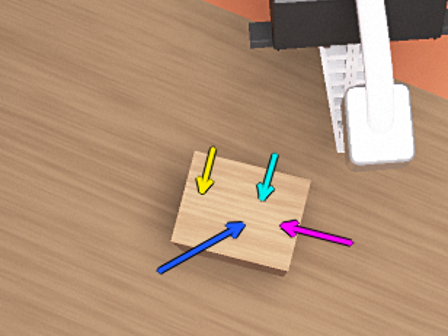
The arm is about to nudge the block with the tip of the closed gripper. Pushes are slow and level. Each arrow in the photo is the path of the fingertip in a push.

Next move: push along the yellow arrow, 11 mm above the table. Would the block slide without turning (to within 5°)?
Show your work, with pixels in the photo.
The push goes from [213, 149] to [202, 191].
In the photo, it goes mostly down.
The center of mass is at [242, 218]. Projected to the push's height, it's at [242, 223].
The push's line passes left of the center of mass.
Pushing down, left of the center of mass, turns it counterclockwise.
Answer: No.
